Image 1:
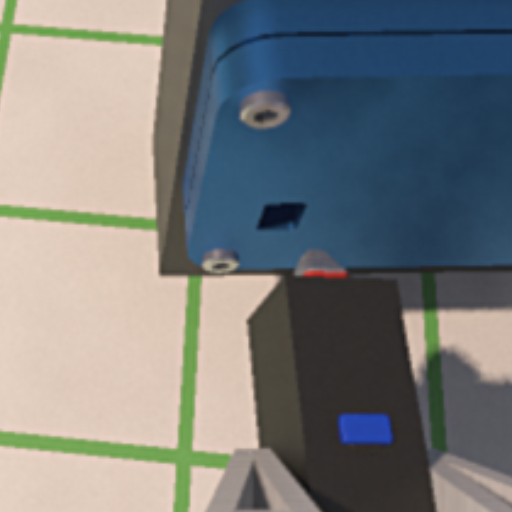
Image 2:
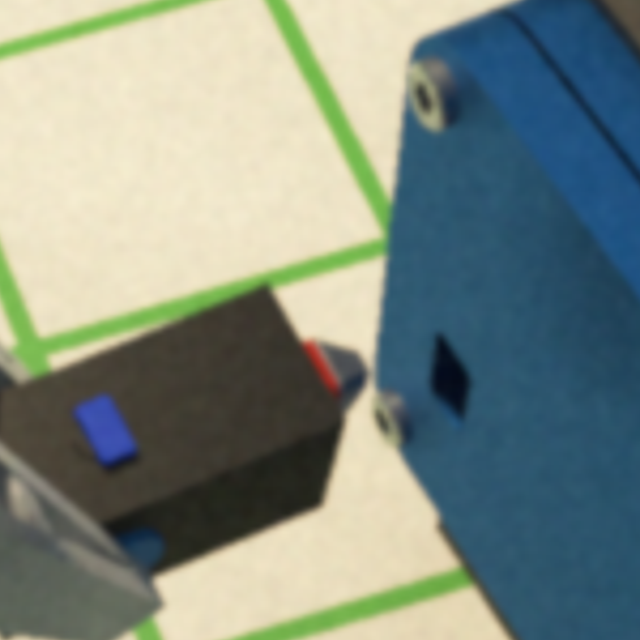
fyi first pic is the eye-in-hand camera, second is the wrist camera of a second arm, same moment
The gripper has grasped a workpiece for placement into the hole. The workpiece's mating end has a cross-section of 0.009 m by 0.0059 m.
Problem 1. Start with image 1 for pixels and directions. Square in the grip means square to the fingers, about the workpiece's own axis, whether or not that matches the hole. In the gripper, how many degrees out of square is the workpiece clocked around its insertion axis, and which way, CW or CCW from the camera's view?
8° CW
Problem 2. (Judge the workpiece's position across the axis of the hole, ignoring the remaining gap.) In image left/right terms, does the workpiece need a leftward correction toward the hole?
Yes
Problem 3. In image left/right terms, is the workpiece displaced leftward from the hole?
No
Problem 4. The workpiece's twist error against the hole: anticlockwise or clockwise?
The twist error is clockwise.
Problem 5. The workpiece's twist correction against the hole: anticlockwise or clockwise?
The twist correction is anticlockwise.
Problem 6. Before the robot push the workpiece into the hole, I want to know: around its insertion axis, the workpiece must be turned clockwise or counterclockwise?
Counterclockwise
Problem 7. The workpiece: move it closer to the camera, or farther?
Farther
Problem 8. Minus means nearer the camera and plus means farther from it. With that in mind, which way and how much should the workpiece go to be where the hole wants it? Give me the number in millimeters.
+9.3 mm
